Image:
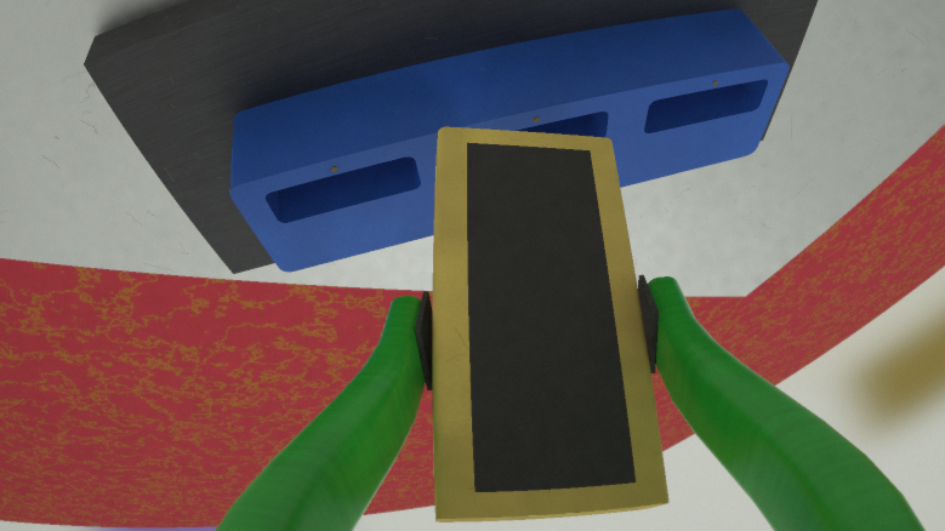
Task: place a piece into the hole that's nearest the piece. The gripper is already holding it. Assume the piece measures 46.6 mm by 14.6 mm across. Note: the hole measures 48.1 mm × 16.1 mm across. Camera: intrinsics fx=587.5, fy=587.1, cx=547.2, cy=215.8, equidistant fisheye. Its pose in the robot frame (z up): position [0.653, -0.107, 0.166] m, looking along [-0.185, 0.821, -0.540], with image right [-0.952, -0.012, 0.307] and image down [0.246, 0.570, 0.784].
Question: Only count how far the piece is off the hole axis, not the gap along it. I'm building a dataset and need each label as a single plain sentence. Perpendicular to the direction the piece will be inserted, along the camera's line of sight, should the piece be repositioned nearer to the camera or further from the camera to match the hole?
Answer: It should be repositioned further from the camera.
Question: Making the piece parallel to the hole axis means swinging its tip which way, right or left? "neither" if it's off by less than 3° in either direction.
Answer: Left
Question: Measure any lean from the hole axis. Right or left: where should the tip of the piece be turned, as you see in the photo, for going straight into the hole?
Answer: left
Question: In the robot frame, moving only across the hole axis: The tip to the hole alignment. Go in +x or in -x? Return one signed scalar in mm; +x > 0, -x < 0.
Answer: -9.0
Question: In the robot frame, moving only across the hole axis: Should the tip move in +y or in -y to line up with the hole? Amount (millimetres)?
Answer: +y, 19.2 mm
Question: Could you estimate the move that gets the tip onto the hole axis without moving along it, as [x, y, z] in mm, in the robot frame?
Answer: [-9.0, 19.2, 0.0]
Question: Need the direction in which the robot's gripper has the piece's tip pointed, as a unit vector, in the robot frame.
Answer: [-0.23, -0.04, -0.97]
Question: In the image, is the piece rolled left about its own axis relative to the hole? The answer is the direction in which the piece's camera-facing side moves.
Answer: No
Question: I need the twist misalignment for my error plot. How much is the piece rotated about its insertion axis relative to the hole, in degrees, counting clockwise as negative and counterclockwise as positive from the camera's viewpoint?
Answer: -10.3°
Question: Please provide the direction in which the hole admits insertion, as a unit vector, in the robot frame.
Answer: [0.00, 0.00, -1.00]
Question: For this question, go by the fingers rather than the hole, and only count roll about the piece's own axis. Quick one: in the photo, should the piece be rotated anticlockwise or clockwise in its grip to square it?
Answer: It should be rotated anticlockwise in its grip.
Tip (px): (523,149)
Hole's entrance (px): (536,143)
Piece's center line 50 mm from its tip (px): (536,323)
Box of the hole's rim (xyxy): [459, 109, 609, 177]
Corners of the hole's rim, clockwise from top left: (459,143), (609,109), (605,143), (464,177)
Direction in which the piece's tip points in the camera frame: [-0.08, -0.84, 0.53]
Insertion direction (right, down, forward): [-0.31, -0.78, 0.54]
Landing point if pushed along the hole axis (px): (506,105)
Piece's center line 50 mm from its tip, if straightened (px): (587,310)
